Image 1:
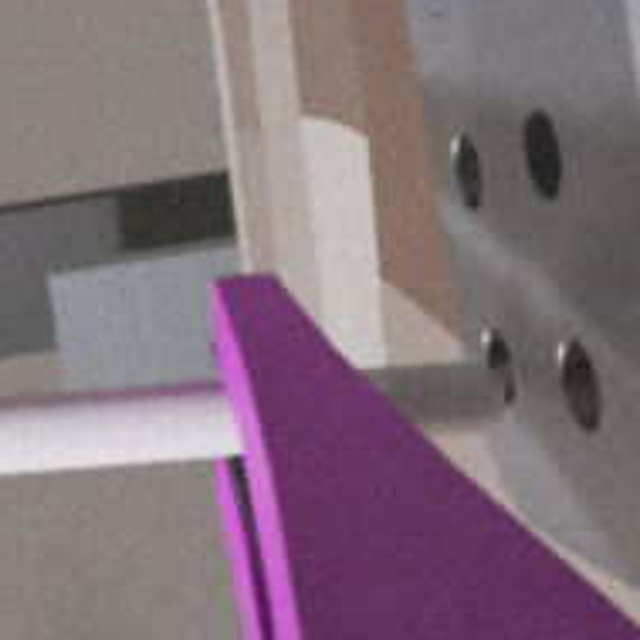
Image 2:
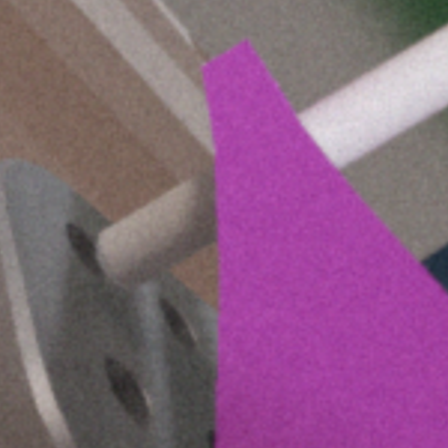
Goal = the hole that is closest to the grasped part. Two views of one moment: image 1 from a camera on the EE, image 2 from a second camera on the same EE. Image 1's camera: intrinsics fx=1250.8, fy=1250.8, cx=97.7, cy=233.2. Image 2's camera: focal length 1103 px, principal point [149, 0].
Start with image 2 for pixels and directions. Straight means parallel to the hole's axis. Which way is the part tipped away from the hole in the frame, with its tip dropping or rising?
rising
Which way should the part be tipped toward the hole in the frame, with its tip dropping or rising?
dropping
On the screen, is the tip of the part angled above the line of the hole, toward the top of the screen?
Yes
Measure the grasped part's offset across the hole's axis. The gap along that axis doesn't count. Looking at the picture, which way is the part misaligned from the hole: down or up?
Down
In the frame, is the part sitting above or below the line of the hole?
Below
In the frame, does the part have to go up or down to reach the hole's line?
It has to go up in the frame.
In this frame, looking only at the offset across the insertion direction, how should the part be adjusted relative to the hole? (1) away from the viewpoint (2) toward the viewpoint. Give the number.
1
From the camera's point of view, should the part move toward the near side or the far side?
Toward the far side.
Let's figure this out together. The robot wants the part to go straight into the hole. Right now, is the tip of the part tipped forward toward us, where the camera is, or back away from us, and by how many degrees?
Forward toward us, 3 degrees.
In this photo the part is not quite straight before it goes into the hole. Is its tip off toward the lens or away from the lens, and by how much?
Toward the lens, 3°
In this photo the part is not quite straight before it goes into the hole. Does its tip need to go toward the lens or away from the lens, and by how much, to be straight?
Away from the lens, 3°
